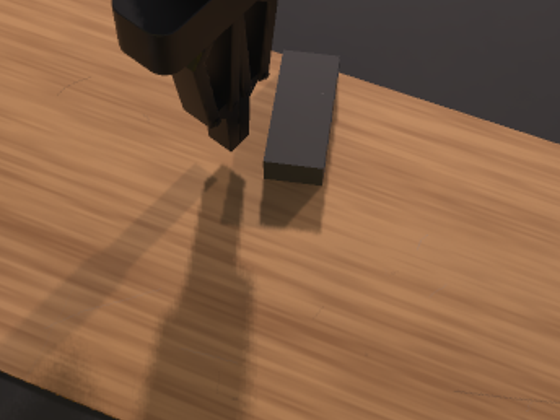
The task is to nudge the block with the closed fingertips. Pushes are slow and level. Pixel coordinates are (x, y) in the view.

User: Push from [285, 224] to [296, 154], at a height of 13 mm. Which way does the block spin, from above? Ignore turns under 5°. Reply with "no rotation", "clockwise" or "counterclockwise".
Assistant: no rotation
